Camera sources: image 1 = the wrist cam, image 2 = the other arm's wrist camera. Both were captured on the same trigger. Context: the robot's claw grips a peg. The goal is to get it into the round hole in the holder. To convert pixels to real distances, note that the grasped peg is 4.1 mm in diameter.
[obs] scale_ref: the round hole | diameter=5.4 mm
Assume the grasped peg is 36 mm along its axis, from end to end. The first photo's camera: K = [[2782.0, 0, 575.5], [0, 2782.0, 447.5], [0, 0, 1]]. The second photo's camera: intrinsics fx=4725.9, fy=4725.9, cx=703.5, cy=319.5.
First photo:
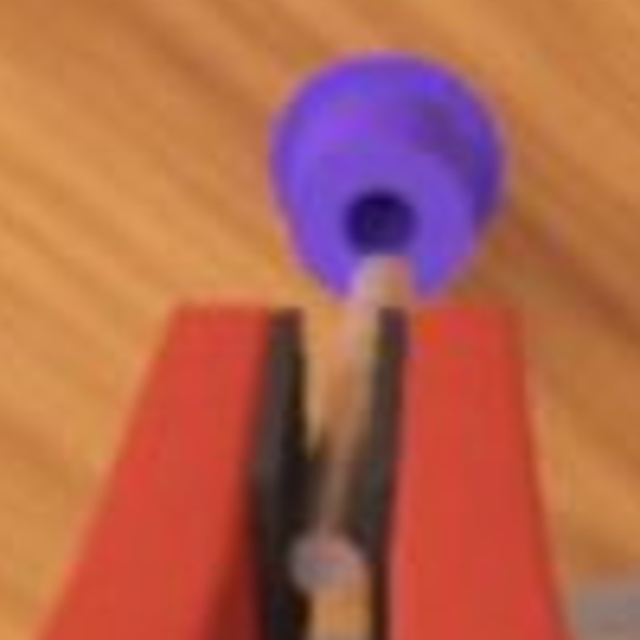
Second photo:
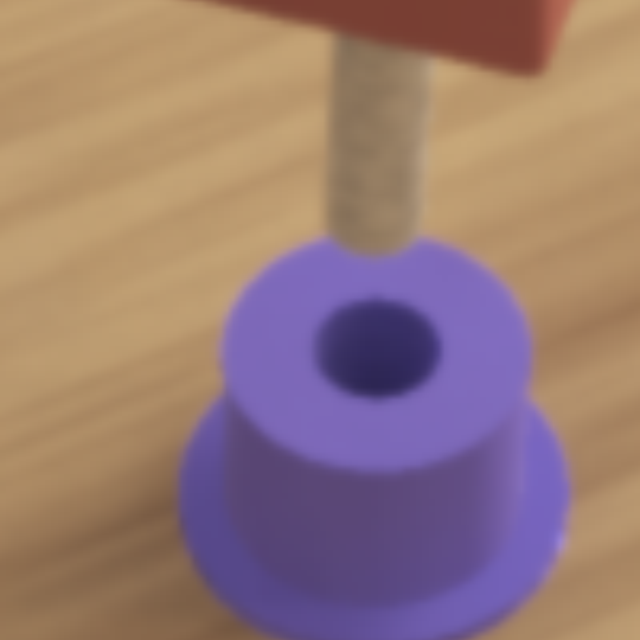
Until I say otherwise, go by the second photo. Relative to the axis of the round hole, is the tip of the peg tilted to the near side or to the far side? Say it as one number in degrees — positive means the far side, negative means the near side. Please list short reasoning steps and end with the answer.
Tip at (372, 221)
10 mm back along its center line: (383, 43)
If it were straight, that would be at (375, 51)
The difference has a component of 8.7 px to the far side
At about 18.96 px/mm, that's 8.7 / 18.96 = 0.5 mm
Its back end leans asin(0.5 / 10) = 3° that way, so its tip points to the near side
So: -3

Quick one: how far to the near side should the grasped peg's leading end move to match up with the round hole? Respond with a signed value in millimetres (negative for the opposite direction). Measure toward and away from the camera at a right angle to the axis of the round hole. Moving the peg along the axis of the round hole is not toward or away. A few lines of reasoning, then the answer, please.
The second photo: tip at (372, 221), round hole at (376, 348)
The first photo: tip at (384, 282), round hole at (379, 224)
Let g be the gap along the axis, d the offset away from the second photo's camera, and s the offset to the right in the second photo
s ≈ -0.2 mm
In the second photo it looks 5.1 mm out along the axis: 0.63 g + 0.77 d = 5.1
In the first photo it looks 0.7 mm across the axis (right is positive): -0.92 d - 0.4 s = 0.7
Solving: g = 8.9 mm, d = -0.7 mm
So: -0.7
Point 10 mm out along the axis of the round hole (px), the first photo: (373, 289)
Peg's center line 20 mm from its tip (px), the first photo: (353, 426)
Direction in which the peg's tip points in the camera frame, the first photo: [0.03, -0.49, 0.87]
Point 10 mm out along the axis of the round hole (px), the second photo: (379, 190)
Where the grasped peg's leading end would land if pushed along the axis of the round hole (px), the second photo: (370, 359)
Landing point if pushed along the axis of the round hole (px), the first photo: (389, 225)

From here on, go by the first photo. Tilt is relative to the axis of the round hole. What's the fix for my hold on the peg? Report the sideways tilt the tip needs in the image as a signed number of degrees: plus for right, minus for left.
-3°

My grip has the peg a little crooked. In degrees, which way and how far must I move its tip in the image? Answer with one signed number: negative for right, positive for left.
3°
